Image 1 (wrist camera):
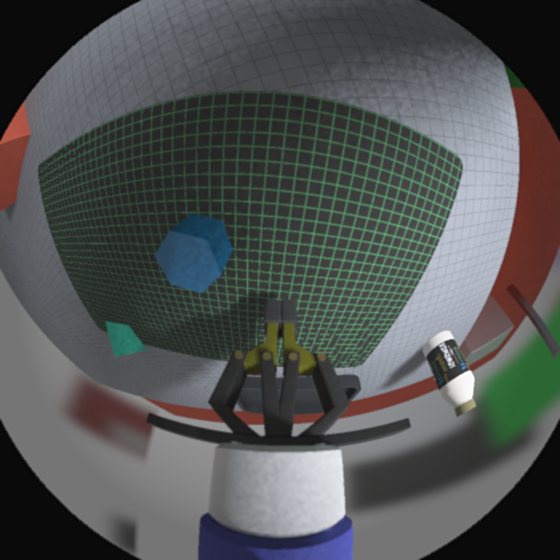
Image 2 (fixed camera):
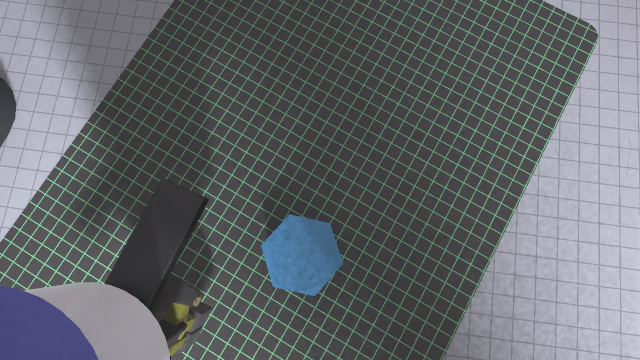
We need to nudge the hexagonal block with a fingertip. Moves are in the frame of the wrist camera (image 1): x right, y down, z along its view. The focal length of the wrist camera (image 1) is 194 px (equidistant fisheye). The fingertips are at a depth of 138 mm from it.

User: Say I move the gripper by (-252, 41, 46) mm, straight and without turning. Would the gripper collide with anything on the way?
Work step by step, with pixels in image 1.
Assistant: Path of the gripper's tip: (281, 308) to (100, 323)
Height above the table: 22 mm to 14 mm
Nothing is in the way.
Answer: No

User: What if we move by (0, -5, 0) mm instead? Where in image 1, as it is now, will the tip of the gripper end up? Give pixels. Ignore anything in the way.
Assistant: (281, 301)

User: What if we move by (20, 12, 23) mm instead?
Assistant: (304, 317)

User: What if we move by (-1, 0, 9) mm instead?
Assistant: (279, 306)

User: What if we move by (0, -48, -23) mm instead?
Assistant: (281, 234)
